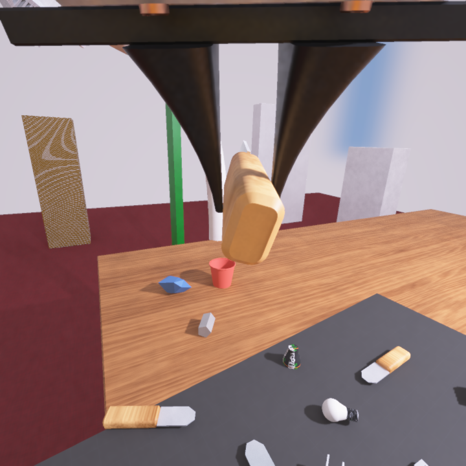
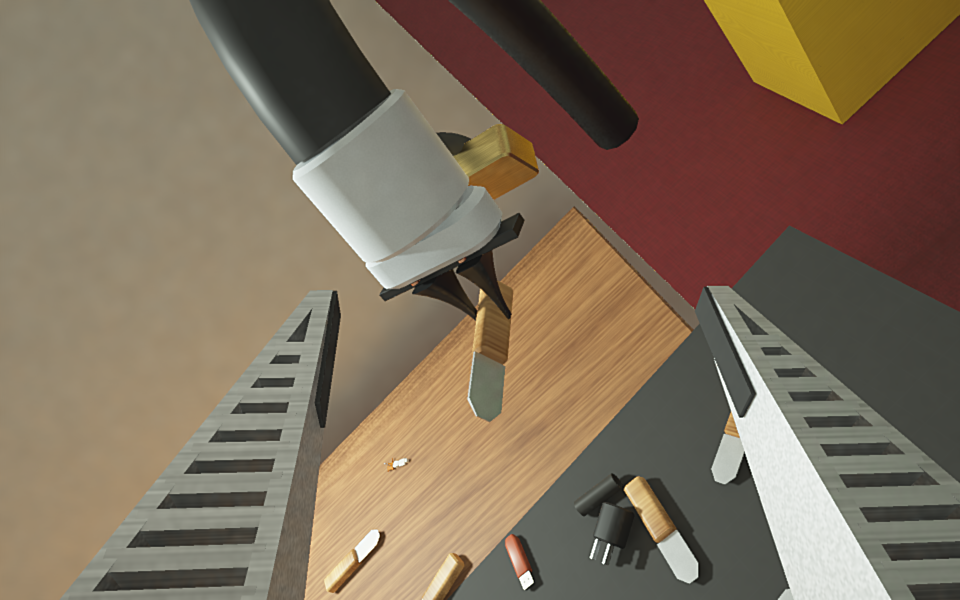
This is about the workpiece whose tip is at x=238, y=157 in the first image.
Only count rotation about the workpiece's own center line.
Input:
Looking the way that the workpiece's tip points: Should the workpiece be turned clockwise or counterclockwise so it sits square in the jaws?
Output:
Counterclockwise
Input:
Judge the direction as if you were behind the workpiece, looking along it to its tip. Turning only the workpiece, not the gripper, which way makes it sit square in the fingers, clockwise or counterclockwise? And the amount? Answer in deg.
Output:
Counterclockwise, 17 degrees
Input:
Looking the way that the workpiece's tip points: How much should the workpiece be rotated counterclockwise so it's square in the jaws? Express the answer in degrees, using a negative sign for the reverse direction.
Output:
17
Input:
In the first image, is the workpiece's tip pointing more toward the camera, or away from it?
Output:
Away
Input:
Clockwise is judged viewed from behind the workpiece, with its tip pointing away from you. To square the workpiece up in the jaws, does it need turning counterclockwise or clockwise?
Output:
Counterclockwise
